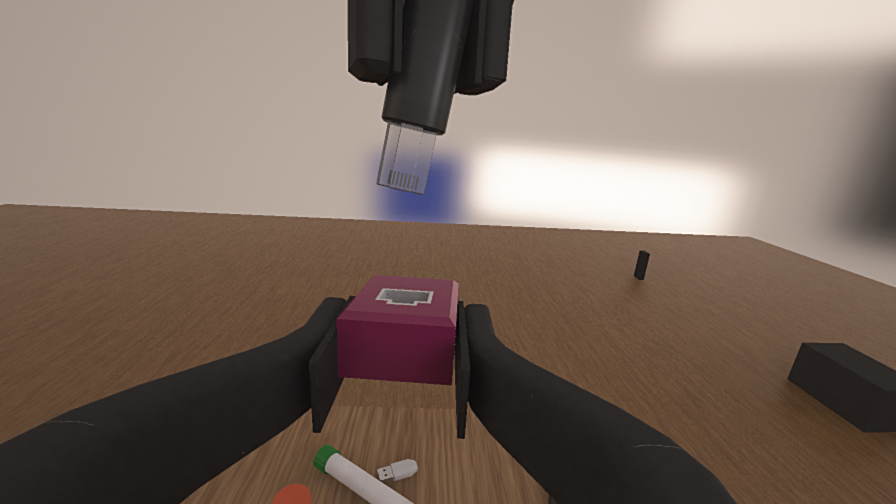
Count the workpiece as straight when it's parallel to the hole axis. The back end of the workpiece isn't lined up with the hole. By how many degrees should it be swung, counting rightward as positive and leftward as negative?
-10°

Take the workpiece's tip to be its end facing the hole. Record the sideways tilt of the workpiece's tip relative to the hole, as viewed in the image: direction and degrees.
Left, 10°

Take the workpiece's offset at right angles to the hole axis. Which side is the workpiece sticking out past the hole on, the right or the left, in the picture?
left

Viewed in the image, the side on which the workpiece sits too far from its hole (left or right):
Left

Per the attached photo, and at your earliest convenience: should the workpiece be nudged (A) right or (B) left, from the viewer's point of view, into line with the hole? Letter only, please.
A
